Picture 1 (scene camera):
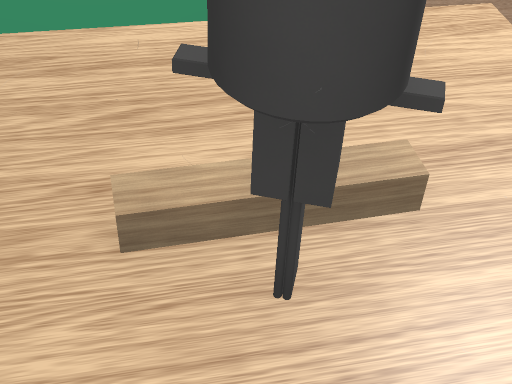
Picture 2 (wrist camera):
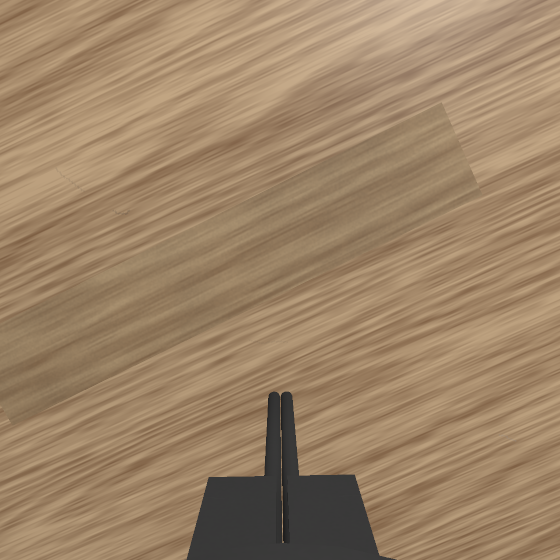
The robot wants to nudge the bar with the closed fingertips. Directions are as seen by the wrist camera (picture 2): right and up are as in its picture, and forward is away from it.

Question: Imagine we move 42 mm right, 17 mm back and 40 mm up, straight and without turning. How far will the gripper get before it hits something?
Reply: All the way

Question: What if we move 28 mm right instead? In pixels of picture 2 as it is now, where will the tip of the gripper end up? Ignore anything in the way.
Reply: (367, 421)
